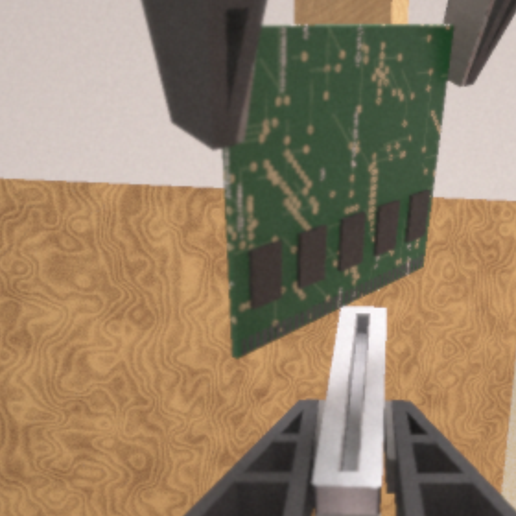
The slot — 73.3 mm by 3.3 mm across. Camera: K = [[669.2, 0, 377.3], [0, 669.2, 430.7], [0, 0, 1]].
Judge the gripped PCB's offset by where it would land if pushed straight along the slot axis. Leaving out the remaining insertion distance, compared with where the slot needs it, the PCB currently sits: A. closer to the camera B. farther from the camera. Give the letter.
B

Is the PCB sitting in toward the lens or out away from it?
out

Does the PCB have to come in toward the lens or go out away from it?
in

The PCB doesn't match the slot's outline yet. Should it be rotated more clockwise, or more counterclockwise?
It should be rotated more counterclockwise.

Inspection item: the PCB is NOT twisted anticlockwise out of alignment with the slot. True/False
True

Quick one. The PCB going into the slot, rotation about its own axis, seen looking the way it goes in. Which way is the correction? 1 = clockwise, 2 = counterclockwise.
2

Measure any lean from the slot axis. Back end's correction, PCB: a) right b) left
b

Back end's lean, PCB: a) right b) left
a

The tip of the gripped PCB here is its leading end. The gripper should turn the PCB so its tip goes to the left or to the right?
So the tip goes to the right.

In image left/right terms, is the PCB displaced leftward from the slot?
Yes
